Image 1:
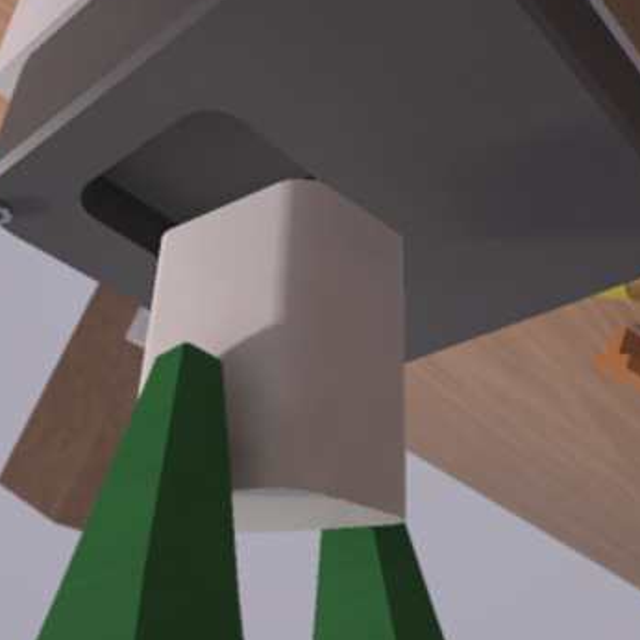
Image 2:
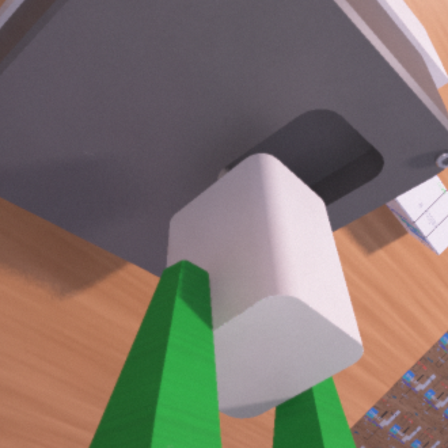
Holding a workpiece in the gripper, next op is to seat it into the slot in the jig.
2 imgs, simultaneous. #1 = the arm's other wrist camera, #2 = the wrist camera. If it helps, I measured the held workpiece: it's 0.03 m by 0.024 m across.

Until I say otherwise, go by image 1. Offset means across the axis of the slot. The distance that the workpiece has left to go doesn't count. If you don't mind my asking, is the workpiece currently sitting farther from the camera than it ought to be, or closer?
closer
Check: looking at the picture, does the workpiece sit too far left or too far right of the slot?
Too far right
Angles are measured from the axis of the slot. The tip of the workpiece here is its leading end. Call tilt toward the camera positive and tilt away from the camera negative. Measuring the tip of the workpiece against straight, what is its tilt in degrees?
+10°
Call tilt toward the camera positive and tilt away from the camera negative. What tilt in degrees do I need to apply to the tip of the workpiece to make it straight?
-10°
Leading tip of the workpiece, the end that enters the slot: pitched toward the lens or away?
Toward the lens
